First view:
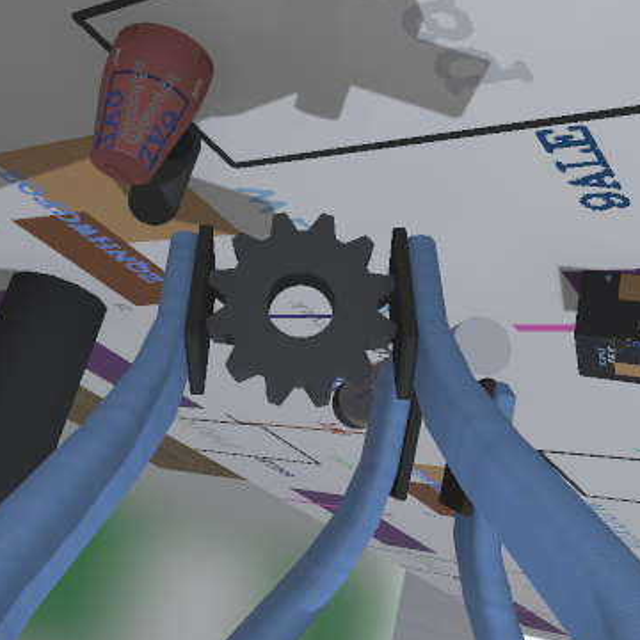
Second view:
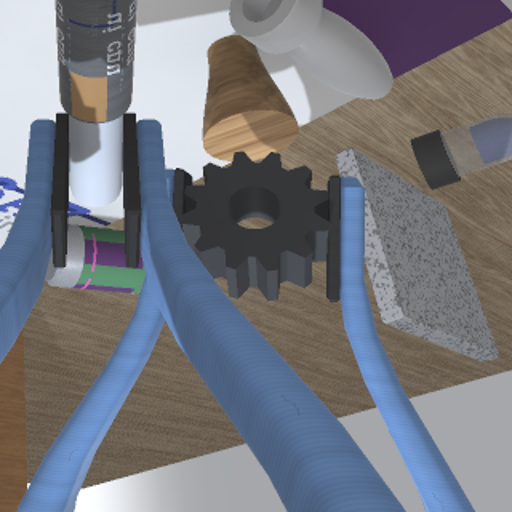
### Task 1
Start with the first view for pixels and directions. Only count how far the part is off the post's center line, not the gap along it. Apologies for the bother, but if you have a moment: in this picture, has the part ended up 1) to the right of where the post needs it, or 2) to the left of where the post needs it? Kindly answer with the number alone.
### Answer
2

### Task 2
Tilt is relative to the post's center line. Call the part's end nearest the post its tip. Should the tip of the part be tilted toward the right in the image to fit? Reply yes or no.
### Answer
no

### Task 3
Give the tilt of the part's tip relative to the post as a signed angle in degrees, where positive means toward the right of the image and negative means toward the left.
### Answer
+10°

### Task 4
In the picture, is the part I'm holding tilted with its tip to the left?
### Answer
No

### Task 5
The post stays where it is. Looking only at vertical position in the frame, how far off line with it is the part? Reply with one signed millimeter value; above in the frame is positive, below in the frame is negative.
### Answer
+3.4 mm

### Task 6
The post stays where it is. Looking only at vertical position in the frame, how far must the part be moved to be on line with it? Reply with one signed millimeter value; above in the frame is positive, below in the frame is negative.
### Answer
-3.4 mm

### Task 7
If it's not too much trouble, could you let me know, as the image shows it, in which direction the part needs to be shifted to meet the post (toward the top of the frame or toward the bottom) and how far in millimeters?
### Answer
Toward the bottom of the frame, 3.4 mm
